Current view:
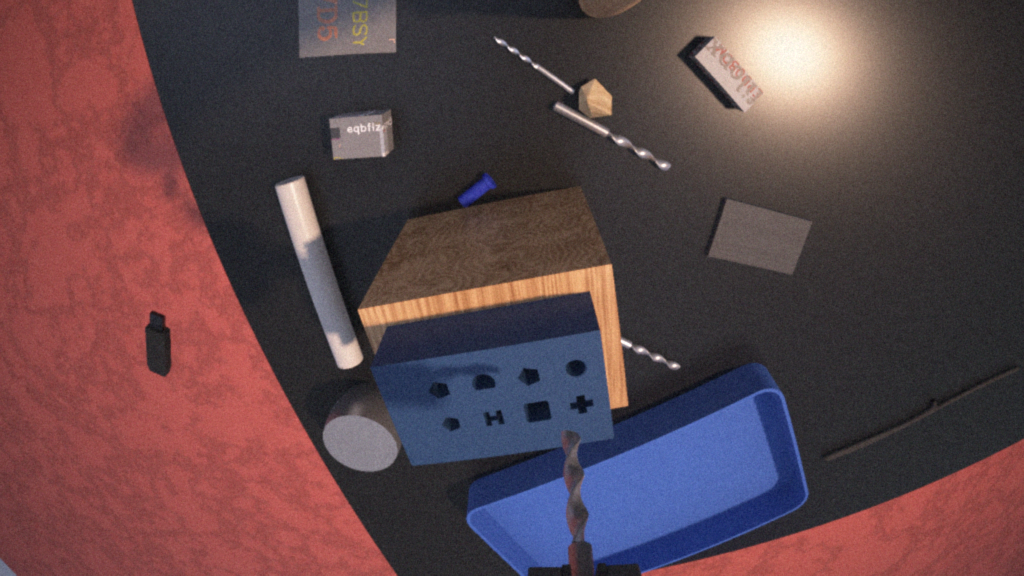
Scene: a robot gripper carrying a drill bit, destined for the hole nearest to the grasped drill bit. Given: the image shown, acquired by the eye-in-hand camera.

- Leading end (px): [570, 434]
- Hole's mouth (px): [575, 368]
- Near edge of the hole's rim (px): [574, 360]
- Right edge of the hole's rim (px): [585, 367]
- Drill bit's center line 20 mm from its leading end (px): [575, 486]
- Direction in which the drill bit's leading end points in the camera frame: [0.03, -0.45, 0.89]
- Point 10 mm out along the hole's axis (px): [578, 386]
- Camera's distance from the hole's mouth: 18.2 cm
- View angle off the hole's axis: 35.7 degrees
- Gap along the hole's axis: 0.0358 m
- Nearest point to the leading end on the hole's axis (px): [586, 440]
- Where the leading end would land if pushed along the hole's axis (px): [562, 362]
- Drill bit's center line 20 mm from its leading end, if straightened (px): [576, 486]
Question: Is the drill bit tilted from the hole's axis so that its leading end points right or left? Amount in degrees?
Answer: 1.0 degrees right
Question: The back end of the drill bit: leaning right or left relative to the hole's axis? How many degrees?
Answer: 1.0 degrees left
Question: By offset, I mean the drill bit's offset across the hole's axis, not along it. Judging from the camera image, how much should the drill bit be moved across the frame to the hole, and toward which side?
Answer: 4.2 mm toward the right
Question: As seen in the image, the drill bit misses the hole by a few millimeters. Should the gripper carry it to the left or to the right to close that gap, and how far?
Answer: To the right, 4.2 mm
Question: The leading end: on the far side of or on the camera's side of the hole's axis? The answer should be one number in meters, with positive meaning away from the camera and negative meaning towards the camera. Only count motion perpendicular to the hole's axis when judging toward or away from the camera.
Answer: -0.0034
